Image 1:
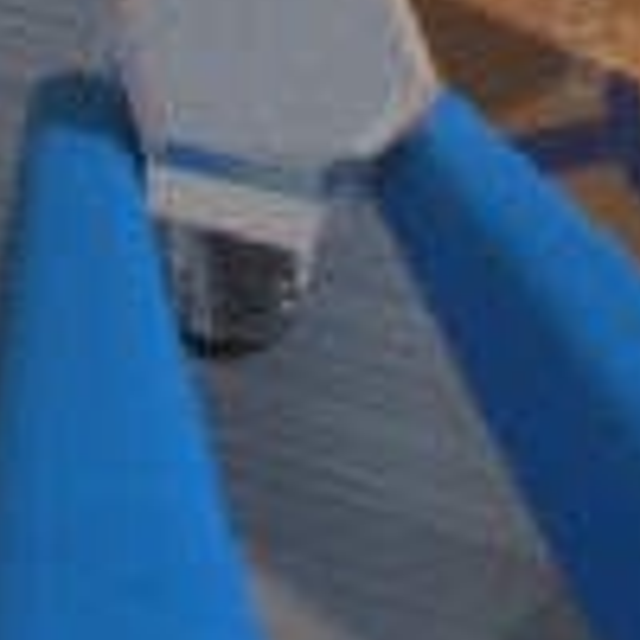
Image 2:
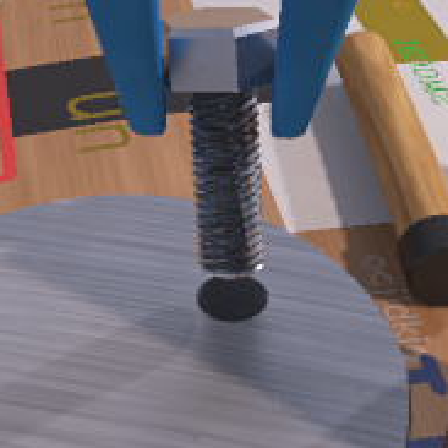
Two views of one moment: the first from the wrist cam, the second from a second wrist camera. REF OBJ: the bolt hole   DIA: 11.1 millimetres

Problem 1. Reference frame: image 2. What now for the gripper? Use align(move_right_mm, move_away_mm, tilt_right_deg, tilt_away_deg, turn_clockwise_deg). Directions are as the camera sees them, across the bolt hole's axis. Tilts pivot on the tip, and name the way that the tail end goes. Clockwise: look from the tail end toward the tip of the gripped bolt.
align(0.0, -0.3, 2, -16, 0)
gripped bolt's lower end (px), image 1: [230, 269]
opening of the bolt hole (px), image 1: [220, 278]
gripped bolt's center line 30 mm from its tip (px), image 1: [259, 98]
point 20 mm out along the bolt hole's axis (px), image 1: [254, 266]
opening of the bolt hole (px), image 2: [232, 297]
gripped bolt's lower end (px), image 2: [232, 265]
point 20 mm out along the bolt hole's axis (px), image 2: [231, 194]
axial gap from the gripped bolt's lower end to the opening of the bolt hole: 6 mm
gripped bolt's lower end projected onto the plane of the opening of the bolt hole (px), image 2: [232, 295]
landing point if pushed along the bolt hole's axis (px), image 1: [220, 273]
